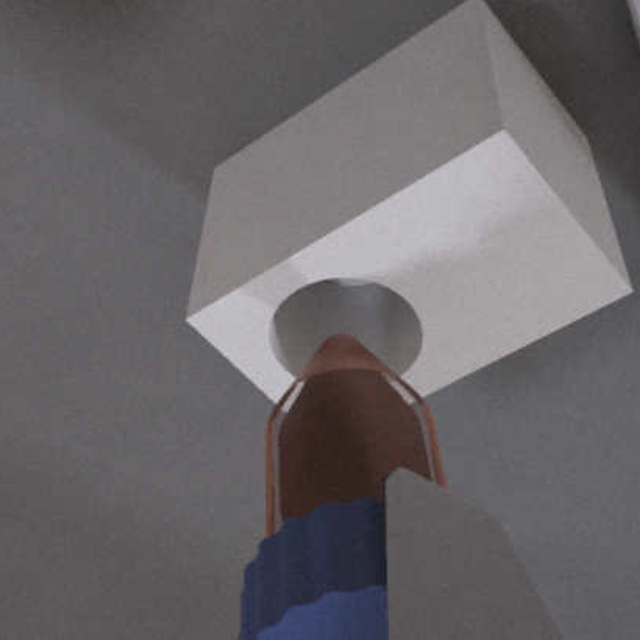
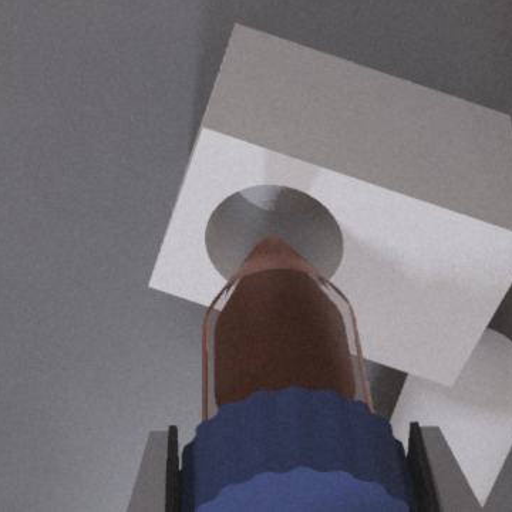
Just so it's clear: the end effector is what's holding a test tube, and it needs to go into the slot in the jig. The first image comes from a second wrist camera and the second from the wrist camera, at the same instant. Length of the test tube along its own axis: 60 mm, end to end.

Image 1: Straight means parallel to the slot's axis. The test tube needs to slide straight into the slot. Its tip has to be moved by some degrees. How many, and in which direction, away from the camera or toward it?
7 degrees, toward the camera.

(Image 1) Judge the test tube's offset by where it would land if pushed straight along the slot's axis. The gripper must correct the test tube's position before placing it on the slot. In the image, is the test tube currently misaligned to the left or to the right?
To the left

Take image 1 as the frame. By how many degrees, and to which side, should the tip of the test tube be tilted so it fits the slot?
4° to the right

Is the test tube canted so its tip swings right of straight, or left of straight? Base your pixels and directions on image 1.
Left

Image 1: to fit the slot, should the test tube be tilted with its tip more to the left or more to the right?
right
